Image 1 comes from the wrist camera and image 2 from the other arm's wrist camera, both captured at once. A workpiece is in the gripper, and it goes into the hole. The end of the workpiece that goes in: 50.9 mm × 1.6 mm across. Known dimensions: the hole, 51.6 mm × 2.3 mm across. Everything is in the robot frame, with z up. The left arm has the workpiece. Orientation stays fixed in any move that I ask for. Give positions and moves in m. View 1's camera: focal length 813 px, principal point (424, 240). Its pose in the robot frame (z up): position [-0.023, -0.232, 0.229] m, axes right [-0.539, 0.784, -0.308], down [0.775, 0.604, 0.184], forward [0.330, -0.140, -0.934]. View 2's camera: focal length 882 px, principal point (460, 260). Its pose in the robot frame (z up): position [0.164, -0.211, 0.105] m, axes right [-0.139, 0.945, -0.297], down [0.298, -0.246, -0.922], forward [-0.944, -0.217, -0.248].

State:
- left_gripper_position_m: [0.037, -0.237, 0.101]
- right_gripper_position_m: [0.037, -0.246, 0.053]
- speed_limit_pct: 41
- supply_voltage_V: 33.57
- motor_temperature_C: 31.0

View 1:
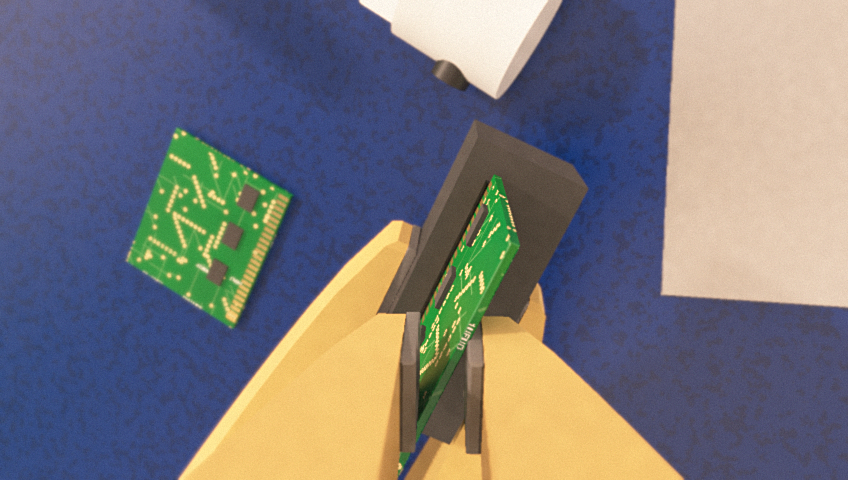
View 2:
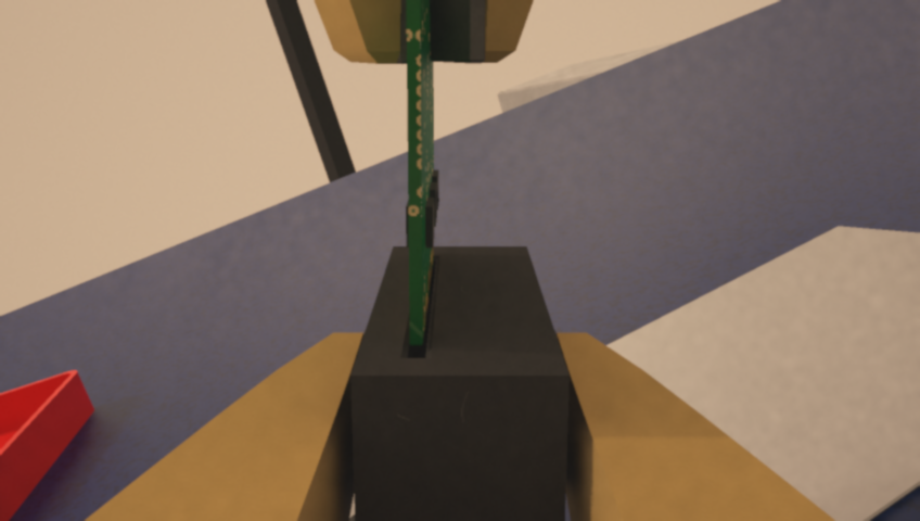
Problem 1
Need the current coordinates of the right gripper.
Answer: [0.037, -0.246, 0.053]
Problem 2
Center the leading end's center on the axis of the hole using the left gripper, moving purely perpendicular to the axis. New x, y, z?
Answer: [0.040, -0.236, 0.101]
